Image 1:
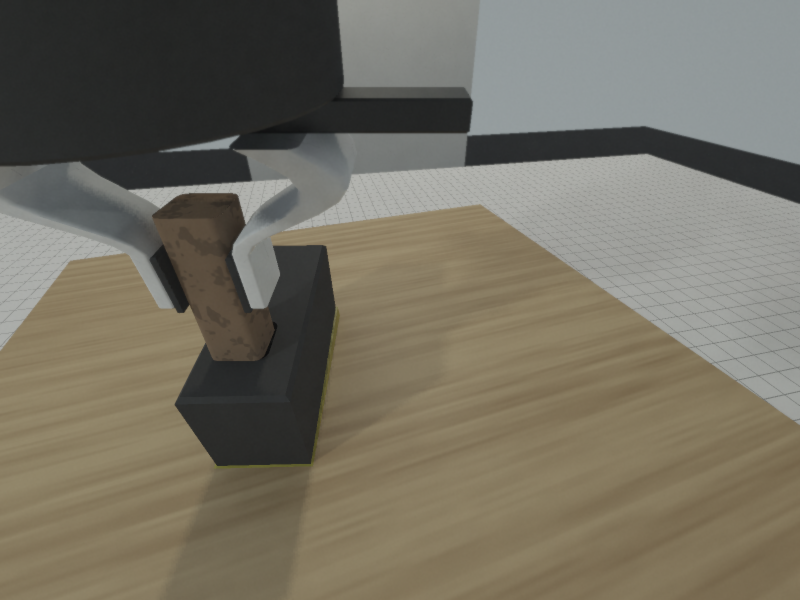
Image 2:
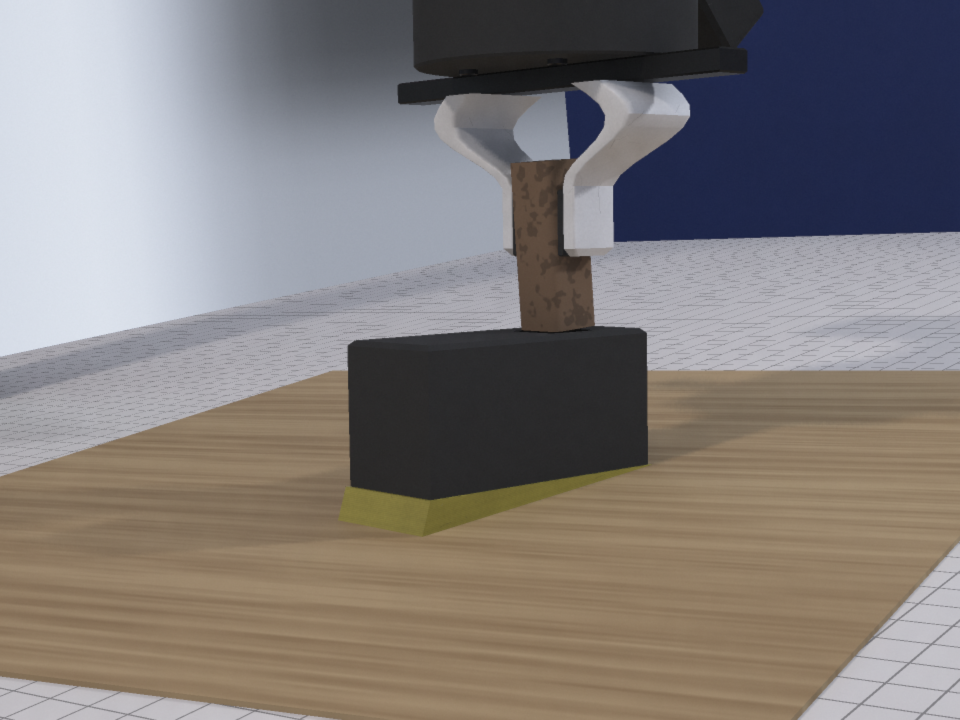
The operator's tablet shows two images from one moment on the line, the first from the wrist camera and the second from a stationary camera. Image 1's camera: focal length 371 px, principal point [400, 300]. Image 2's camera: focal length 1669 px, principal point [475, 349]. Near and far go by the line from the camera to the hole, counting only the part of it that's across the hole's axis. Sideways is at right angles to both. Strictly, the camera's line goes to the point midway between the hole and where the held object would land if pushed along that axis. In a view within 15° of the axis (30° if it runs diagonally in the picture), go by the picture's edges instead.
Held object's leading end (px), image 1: [244, 342]
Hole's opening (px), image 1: [247, 339]
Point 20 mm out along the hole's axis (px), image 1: [227, 290]
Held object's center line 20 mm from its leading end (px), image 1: [226, 289]
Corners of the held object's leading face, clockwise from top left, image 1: [228, 326], [276, 326], [262, 360], [209, 361]
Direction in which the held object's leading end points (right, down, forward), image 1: [0.00, 0.80, 0.60]
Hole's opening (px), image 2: [552, 330]
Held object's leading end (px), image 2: [558, 327]
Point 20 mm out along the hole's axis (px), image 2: [552, 255]
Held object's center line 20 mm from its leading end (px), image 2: [553, 252]
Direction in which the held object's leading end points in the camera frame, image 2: [0.07, 0.99, 0.13]
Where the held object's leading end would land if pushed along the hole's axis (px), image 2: [558, 330]
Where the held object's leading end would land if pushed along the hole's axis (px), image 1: [245, 344]
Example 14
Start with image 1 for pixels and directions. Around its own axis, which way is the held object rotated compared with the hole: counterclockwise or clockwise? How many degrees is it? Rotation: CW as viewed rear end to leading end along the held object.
1 deg clockwise
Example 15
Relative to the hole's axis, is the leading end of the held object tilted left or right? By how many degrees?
2 deg left
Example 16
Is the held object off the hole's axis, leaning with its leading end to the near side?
Yes
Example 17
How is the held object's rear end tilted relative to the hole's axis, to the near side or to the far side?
Far side
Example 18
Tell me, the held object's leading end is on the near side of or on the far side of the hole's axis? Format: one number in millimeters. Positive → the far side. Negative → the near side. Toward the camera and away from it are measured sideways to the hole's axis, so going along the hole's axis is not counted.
-1.7
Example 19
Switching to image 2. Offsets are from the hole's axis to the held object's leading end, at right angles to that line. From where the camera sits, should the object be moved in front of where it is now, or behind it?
in front
